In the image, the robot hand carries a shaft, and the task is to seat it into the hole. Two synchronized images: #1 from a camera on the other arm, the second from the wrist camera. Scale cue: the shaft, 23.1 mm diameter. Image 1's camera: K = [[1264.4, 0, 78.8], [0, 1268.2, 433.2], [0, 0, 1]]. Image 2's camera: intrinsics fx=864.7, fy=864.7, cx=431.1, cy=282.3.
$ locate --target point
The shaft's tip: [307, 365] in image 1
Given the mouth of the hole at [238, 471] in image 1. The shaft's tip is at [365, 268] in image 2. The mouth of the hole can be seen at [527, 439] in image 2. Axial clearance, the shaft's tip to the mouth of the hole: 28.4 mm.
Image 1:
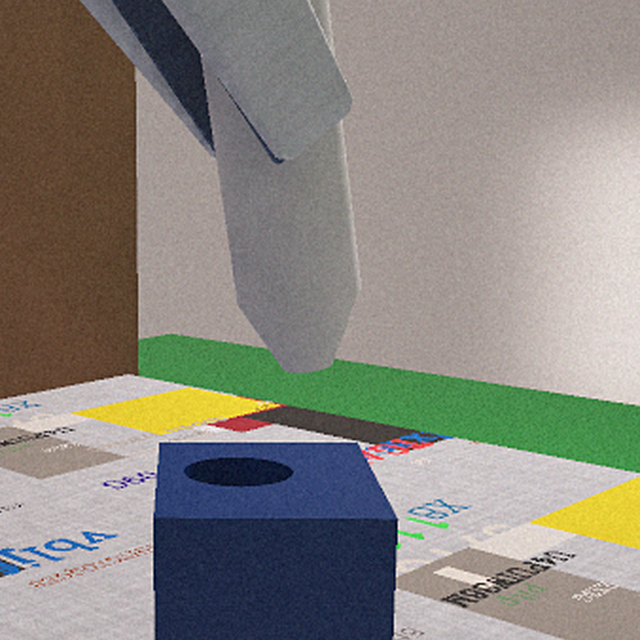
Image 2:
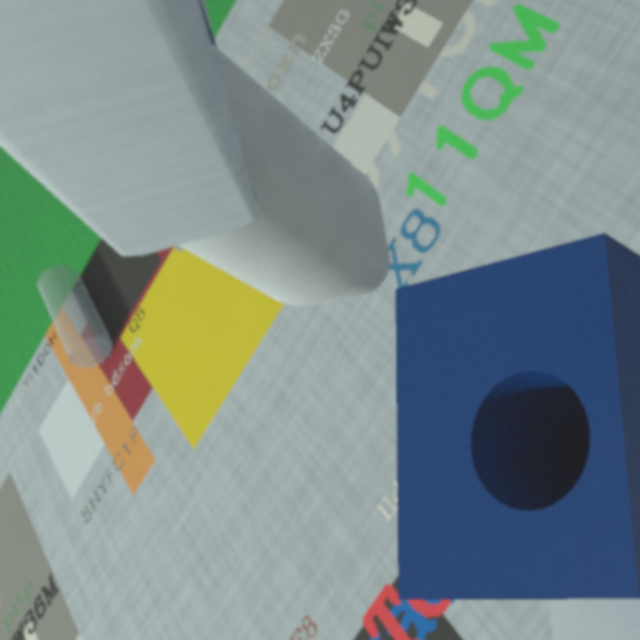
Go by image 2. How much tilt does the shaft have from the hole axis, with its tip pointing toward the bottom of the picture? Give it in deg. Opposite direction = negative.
8
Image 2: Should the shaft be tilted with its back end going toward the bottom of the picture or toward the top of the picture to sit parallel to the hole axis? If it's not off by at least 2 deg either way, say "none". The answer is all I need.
down
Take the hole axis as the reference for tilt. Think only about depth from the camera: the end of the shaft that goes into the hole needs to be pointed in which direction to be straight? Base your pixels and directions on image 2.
Toward the camera
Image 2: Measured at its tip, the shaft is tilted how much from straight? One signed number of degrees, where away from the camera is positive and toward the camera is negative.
+6°
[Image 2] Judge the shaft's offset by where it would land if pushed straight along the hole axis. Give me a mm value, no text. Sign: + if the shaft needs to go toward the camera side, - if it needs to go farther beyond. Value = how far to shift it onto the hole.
21
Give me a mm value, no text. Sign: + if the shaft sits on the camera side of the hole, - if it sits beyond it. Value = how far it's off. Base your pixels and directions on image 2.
-21
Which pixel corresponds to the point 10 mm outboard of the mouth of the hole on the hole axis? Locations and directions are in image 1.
[238, 426]
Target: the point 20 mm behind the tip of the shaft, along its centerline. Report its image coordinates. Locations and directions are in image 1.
[294, 262]
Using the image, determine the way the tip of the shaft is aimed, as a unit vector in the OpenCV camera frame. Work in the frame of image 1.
[0.18, 0.93, 0.31]
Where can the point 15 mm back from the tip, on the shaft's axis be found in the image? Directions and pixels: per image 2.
[311, 230]
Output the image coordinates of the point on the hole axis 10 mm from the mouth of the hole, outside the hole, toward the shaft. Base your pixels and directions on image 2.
[495, 432]
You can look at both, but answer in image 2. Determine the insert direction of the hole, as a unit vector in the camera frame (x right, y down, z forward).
[0.60, 0.24, 0.76]
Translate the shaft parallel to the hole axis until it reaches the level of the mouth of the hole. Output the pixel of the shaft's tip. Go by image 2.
[464, 306]
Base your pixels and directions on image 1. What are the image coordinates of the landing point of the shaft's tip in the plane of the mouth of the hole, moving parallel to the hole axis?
[304, 507]
